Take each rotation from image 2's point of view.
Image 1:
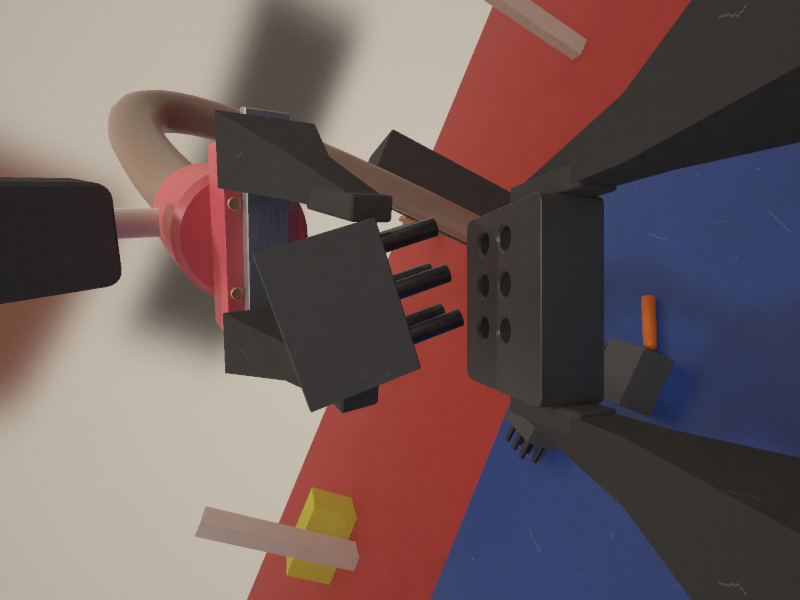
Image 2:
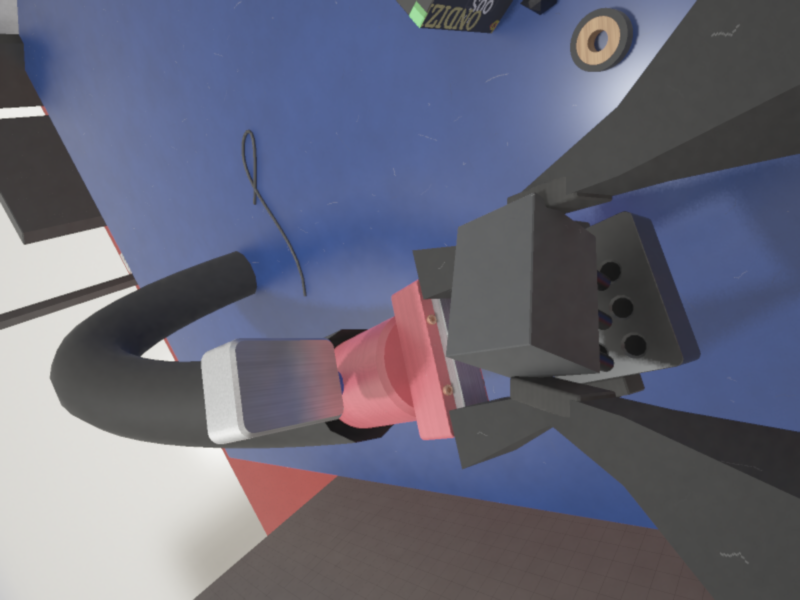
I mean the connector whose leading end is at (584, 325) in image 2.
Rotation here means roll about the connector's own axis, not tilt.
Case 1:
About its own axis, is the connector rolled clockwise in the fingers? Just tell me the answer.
No
